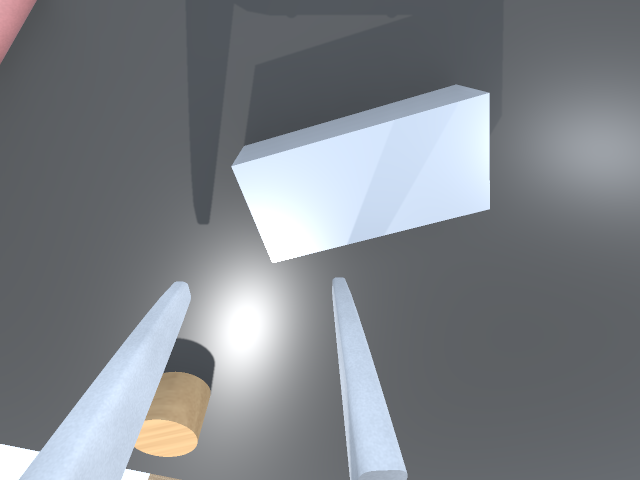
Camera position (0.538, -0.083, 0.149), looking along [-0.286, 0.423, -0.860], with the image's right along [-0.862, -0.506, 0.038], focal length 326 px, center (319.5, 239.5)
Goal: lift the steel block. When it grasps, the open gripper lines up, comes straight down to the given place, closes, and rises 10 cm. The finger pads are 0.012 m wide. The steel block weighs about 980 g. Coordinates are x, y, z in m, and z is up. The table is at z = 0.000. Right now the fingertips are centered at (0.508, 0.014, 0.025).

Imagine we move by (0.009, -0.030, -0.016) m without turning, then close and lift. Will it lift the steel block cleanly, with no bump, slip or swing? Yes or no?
No

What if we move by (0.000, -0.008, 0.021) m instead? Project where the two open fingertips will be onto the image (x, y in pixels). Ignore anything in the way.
(180, 309) and (346, 304)

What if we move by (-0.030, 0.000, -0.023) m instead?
(254, 283) and (374, 280)
